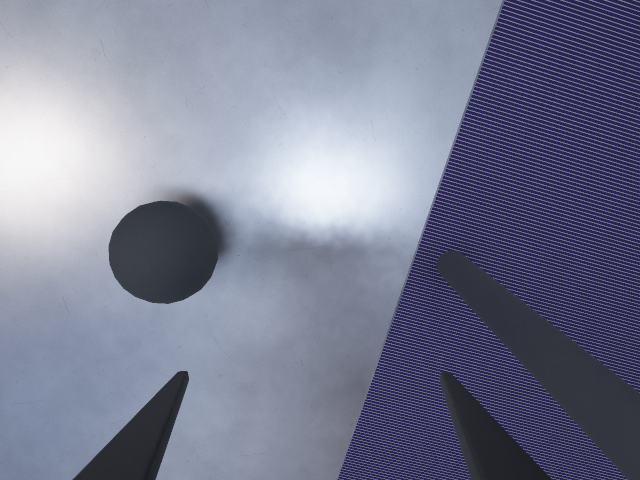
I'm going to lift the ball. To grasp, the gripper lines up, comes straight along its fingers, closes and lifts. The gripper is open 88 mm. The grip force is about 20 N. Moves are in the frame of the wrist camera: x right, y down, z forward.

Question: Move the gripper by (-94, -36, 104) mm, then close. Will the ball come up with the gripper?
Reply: Yes.

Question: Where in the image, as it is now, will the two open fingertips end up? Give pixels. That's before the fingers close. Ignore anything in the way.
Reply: (86, 257) and (233, 258)

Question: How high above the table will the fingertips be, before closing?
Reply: 39 mm

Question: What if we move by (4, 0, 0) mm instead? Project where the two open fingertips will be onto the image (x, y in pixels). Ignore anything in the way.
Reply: (199, 375) and (450, 376)

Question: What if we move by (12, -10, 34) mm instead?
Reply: (240, 327) and (444, 328)

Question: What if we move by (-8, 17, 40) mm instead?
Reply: (198, 383) and (395, 384)
